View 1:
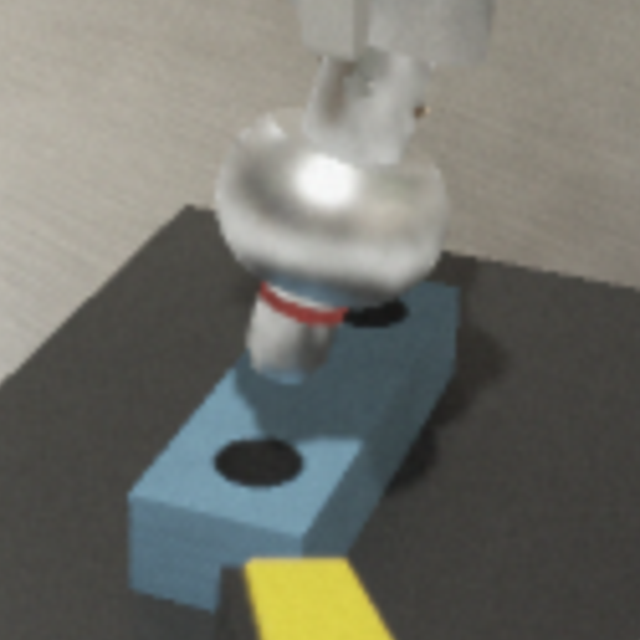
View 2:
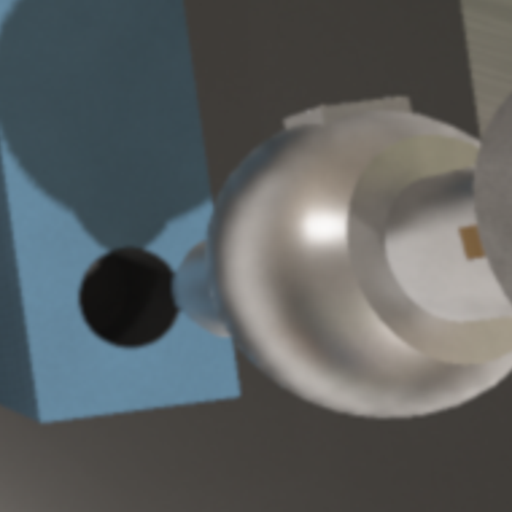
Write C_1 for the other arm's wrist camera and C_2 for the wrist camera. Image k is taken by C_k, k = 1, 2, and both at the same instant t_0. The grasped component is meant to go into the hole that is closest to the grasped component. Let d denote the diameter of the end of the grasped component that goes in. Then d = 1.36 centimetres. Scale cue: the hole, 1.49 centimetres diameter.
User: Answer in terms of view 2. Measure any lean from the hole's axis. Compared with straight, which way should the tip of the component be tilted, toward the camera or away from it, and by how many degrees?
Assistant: Away from the camera, 10°
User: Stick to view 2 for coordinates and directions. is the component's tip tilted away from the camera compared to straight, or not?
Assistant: no
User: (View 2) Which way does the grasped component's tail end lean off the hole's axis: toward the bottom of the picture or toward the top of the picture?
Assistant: Up
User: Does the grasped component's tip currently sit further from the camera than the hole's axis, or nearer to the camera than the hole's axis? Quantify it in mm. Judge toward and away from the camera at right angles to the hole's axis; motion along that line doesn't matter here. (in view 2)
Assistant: Further, 1.9 mm
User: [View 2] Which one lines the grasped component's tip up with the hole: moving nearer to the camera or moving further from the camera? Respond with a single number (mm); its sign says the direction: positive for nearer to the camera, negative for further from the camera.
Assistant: +1.9
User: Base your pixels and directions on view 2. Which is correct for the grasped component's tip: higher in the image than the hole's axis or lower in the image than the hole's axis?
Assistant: Higher
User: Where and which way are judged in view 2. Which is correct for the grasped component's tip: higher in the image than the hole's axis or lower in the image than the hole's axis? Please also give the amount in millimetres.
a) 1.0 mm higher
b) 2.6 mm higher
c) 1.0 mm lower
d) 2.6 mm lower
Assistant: b
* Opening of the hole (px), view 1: (258,462)
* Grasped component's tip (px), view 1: (280,369)
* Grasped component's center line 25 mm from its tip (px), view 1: (325,229)
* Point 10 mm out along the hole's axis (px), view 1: (259,410)
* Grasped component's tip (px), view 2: (202,290)
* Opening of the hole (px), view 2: (130,297)
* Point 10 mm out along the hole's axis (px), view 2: (160,303)
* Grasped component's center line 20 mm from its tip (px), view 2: (312,271)
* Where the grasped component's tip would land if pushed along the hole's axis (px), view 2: (145,282)
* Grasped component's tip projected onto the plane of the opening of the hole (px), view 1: (277,459)
